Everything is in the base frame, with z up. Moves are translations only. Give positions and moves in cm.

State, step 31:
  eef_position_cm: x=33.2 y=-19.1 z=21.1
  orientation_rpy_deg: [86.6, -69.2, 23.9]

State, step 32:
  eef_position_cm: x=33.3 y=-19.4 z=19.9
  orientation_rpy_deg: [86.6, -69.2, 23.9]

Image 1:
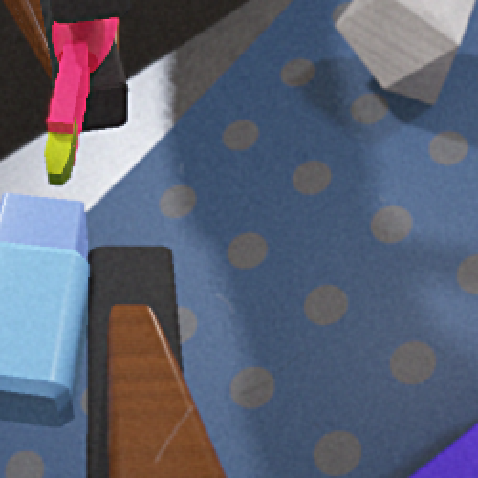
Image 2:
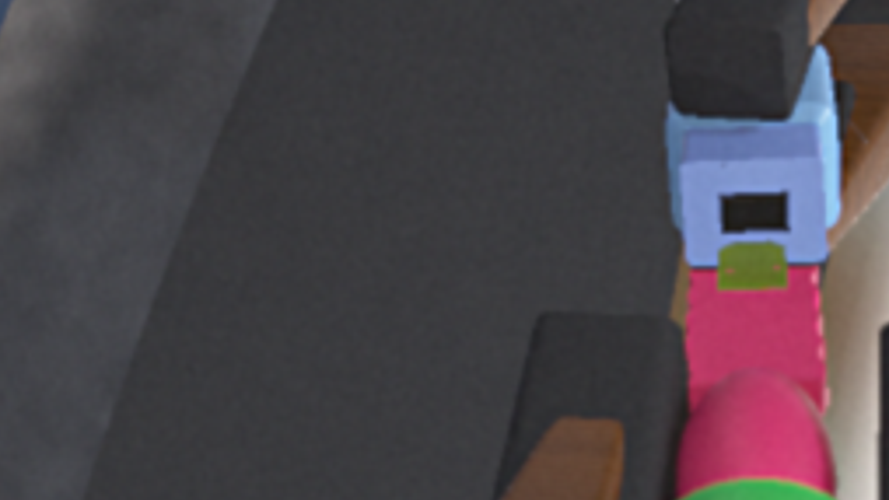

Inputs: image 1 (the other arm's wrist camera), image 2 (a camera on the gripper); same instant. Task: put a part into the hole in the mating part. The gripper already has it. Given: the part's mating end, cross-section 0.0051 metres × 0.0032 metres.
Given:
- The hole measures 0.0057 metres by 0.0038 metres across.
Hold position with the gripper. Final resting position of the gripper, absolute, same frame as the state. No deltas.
x=33.3 y=-19.4 z=19.9
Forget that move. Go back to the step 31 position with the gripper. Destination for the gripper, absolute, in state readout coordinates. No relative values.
x=33.2 y=-19.1 z=21.1
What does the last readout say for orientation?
[86.6, -69.2, 23.9]
